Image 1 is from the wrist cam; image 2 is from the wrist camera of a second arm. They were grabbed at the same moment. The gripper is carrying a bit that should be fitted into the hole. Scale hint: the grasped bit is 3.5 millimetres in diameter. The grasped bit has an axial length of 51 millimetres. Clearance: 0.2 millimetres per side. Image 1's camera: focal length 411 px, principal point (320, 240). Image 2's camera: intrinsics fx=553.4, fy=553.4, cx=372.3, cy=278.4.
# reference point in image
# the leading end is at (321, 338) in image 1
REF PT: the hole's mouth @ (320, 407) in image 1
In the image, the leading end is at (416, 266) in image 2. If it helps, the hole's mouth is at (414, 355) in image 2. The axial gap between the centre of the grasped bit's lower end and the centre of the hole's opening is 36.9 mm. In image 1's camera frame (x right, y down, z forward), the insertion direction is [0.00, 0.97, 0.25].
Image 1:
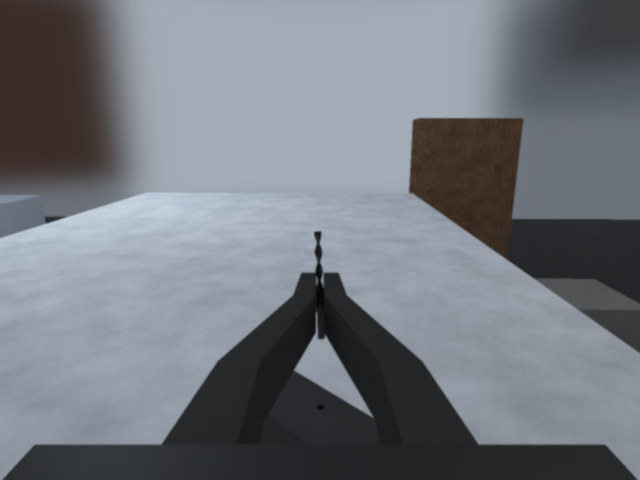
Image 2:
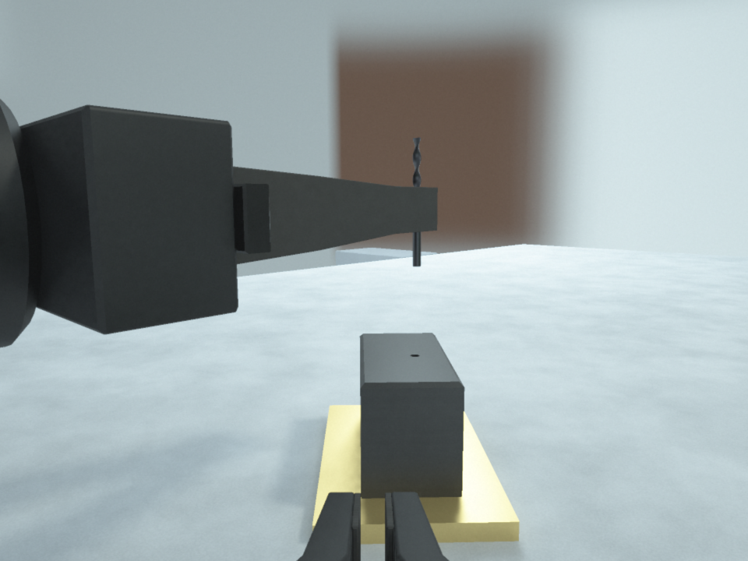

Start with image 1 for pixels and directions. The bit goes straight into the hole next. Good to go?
Yes. It's lined up and straight, so push it straight in.
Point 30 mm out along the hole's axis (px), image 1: (320, 351)
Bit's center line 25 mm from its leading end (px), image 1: (319, 287)
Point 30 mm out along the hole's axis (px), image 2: (415, 283)
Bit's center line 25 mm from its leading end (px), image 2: (416, 204)
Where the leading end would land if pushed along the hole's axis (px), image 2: (416, 355)
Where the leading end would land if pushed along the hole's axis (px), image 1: (321, 407)
